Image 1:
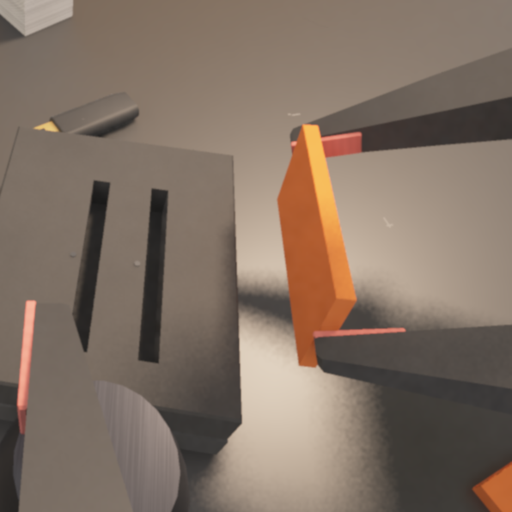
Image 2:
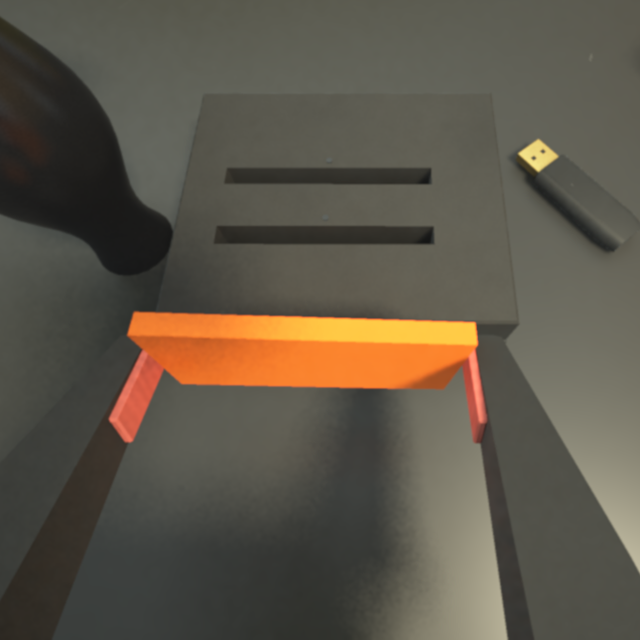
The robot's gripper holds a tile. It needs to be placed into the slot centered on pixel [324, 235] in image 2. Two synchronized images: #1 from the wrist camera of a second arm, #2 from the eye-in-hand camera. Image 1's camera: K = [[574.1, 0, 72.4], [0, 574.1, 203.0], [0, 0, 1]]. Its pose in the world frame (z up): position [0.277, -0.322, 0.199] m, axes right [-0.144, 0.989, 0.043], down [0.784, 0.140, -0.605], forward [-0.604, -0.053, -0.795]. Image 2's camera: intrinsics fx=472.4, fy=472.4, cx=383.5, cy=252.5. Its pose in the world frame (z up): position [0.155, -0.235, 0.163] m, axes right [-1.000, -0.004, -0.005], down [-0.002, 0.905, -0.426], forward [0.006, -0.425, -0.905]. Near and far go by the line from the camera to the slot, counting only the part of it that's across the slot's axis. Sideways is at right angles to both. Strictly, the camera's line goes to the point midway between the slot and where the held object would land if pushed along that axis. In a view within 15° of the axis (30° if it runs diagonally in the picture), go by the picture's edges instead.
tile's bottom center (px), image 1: (293, 273)
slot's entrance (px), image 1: (154, 266)
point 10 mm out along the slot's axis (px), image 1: (159, 250)
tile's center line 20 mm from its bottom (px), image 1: (311, 234)
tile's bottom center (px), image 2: (315, 377)
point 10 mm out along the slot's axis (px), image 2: (320, 219)
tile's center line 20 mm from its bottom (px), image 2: (311, 353)
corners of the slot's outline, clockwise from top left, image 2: (216, 225), (433, 226), (434, 244), (213, 244)
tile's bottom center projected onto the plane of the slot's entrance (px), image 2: (319, 381)
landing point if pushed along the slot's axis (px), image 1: (287, 283)
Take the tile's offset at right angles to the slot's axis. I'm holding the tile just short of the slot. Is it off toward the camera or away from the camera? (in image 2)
It's off toward the camera.
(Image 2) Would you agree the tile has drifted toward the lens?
Yes
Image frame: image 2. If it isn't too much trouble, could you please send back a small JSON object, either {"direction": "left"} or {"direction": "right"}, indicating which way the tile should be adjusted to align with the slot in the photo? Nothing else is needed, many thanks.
{"direction": "right"}
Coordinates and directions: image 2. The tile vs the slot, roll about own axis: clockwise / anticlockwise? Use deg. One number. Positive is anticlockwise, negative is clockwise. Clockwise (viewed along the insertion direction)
0.0
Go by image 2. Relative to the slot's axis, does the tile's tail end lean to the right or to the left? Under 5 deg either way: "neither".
right
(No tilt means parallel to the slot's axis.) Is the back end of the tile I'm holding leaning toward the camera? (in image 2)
No.
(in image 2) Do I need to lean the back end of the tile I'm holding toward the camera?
Yes.
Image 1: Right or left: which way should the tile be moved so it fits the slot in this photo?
left
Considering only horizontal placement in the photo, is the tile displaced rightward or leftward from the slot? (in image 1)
It's displaced rightward.
